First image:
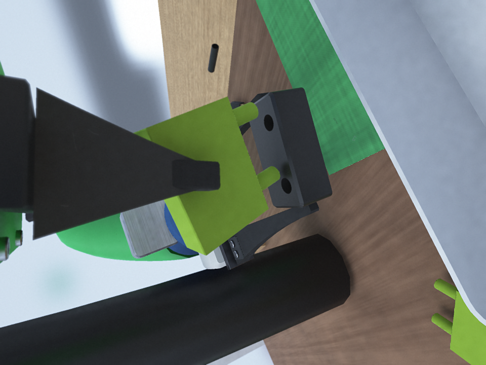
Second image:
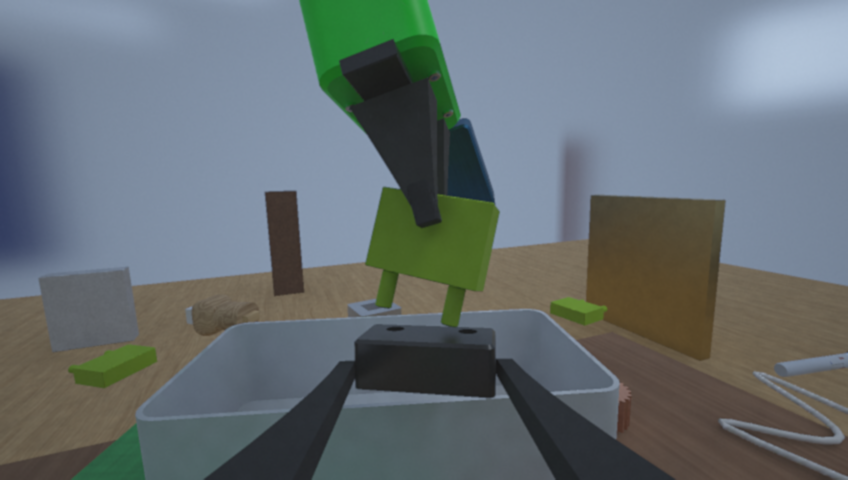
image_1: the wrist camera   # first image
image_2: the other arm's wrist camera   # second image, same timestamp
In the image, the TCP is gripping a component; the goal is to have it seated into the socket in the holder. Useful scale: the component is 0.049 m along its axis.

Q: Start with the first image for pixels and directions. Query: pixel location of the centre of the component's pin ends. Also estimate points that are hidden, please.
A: [264, 142]
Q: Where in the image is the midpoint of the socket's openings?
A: [277, 154]
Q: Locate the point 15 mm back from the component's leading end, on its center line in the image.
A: [239, 156]
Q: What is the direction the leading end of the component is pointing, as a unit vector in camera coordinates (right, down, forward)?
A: [0.71, -0.45, 0.54]
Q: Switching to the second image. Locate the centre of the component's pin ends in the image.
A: [414, 315]
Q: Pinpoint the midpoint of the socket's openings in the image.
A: [430, 330]
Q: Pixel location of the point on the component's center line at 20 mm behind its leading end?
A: [425, 267]
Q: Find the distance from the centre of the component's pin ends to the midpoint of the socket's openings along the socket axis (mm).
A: 5.3
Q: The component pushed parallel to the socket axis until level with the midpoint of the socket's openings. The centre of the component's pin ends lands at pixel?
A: [415, 329]
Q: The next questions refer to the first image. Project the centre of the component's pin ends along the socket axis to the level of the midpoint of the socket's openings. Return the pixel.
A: [274, 140]
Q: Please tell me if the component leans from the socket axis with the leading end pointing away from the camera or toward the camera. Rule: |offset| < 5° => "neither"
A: away
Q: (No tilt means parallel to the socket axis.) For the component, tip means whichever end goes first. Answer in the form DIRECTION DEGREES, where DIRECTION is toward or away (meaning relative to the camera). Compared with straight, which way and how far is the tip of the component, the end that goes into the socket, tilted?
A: away 8
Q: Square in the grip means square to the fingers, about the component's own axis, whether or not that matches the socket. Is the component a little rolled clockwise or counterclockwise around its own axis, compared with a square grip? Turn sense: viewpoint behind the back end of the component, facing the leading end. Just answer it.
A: clockwise
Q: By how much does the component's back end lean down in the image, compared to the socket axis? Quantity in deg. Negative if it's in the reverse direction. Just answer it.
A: 12
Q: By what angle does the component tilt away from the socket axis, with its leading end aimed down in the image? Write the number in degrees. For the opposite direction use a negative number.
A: -12
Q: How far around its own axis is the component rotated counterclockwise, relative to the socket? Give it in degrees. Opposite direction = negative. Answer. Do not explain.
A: -10
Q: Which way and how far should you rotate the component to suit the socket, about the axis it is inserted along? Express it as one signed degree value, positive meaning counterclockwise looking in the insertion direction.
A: +10°
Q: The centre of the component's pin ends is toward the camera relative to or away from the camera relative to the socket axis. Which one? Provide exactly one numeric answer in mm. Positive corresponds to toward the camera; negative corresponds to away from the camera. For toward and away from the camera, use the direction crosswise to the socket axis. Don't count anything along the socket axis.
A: 0.4
